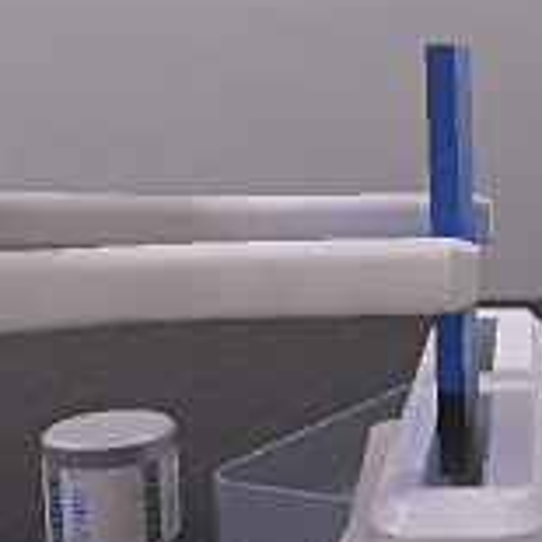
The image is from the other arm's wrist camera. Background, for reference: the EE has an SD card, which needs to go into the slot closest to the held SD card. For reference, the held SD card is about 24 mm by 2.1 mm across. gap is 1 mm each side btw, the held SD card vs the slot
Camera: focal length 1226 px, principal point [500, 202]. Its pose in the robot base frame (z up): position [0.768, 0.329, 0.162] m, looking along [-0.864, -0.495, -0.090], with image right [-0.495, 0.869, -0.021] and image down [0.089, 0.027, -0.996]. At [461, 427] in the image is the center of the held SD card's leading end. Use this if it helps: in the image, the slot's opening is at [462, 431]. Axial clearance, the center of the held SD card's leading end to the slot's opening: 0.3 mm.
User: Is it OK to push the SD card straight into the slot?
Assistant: Yes. It's lined up and straight, so push it straight in.
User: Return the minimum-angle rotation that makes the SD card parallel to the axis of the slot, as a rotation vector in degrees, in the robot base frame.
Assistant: [0, 0, 0]
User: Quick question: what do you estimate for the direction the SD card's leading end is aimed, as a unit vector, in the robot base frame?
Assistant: [-0.03, -0.01, -1.00]
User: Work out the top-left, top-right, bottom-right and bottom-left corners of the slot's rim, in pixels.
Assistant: [447, 389], [490, 388], [480, 485], [425, 486]
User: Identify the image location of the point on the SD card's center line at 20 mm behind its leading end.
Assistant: [454, 192]
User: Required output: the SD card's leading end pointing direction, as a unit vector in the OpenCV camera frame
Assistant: [0.03, 0.99, 0.12]
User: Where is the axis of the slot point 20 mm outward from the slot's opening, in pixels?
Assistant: [454, 195]
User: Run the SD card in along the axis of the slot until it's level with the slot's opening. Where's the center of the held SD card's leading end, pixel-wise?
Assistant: [462, 431]
